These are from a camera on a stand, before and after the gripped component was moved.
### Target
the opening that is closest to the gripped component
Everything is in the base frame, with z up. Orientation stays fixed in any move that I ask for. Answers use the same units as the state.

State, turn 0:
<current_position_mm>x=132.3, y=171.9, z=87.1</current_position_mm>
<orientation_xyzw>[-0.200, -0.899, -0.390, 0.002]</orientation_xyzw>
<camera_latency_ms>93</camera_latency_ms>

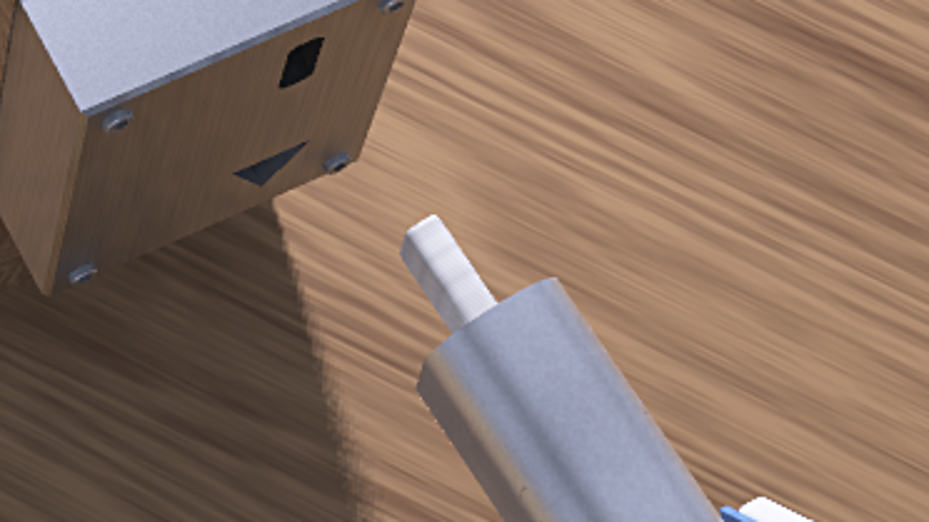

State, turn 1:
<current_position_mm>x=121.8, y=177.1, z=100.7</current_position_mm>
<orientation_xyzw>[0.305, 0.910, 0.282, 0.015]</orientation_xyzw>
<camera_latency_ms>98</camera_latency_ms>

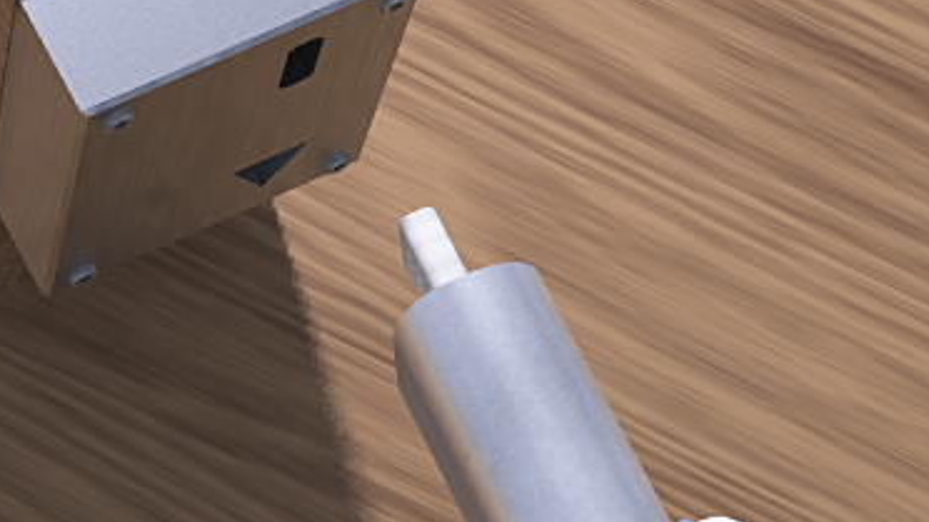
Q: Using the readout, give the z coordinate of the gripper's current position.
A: 100.7
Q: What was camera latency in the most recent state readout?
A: 98 ms
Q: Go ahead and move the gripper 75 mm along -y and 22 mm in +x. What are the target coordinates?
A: x=143.8, y=102.1, z=100.7
